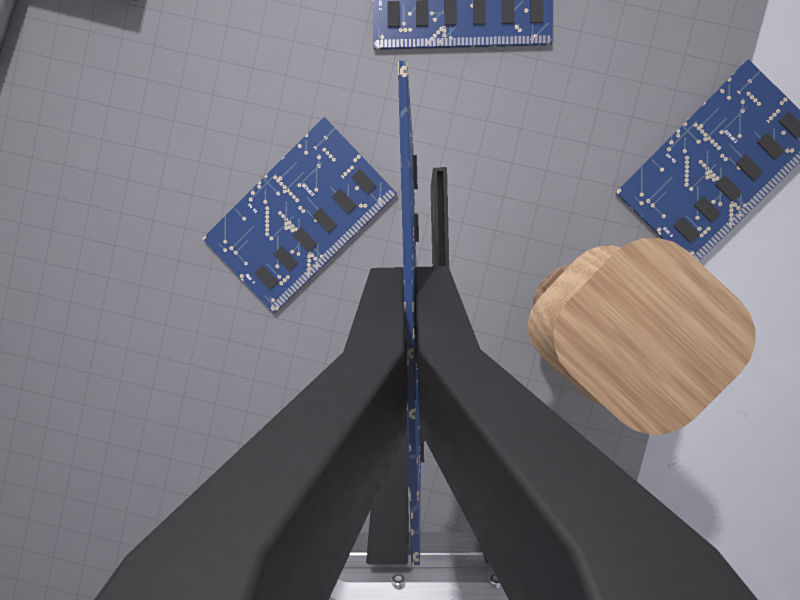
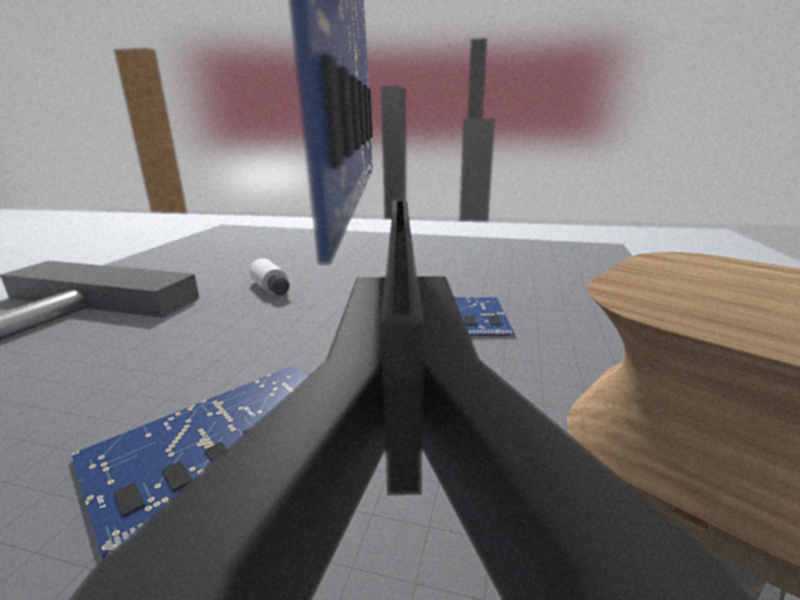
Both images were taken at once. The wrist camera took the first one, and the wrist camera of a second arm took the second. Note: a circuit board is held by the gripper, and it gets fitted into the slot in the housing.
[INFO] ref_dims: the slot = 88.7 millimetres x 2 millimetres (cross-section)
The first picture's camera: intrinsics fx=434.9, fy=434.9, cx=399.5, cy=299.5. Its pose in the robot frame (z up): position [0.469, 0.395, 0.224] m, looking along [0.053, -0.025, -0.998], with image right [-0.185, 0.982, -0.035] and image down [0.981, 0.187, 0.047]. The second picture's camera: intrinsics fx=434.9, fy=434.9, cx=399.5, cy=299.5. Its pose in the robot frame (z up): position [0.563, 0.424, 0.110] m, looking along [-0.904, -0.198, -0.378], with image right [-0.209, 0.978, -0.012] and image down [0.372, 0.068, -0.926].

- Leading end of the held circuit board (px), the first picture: (414, 301)
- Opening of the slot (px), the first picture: (443, 314)
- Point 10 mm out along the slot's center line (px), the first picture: (445, 316)
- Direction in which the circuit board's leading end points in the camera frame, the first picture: [0.05, -0.07, 1.00]
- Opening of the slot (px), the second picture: (400, 230)
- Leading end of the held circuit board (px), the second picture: (357, 197)
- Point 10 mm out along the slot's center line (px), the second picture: (399, 180)
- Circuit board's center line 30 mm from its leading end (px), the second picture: (346, 29)
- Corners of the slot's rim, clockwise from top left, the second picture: (396, 201), (403, 201), (410, 308), (392, 308)
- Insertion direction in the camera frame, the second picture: [0.02, 0.94, 0.35]
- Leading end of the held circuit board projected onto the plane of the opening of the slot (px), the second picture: (359, 227)
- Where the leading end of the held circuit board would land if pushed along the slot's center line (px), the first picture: (414, 300)
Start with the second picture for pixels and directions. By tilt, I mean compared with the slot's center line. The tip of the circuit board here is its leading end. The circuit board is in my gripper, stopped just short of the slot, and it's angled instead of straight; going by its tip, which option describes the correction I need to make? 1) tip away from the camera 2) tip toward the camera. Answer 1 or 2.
2
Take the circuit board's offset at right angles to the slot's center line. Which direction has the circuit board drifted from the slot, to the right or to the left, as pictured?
It has drifted to the left.
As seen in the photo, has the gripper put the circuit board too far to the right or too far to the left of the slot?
It has put it too far to the left.
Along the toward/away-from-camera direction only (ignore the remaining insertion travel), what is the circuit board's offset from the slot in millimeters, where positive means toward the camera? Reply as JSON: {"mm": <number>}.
{"mm": -5}
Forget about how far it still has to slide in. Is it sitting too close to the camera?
No
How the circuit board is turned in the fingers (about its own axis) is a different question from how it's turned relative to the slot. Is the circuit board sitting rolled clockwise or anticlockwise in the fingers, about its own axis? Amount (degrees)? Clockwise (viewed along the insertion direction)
0°
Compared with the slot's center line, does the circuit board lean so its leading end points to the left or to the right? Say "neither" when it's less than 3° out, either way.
neither
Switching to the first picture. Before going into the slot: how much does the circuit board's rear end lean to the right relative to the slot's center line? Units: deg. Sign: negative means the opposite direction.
-1
